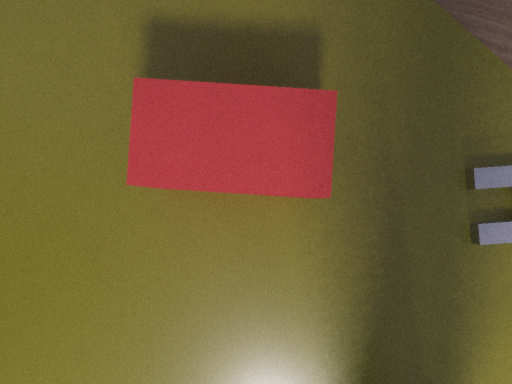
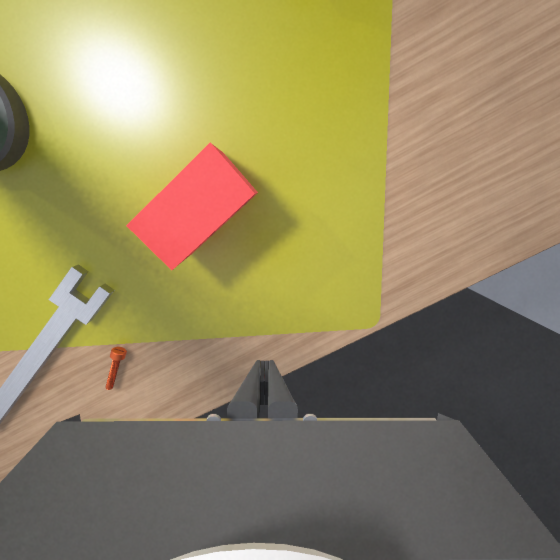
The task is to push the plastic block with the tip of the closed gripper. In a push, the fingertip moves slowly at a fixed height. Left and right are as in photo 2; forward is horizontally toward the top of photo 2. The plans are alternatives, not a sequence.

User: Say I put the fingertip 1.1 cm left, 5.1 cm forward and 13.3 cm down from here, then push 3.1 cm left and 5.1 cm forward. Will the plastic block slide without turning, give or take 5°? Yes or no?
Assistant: No

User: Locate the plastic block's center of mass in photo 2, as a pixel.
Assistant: (199, 207)

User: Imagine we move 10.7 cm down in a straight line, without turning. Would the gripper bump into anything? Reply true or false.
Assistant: false

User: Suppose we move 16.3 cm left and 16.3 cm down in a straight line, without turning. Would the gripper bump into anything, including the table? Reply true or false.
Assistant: true

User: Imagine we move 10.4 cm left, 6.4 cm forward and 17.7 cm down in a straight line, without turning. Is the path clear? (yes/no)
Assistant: no
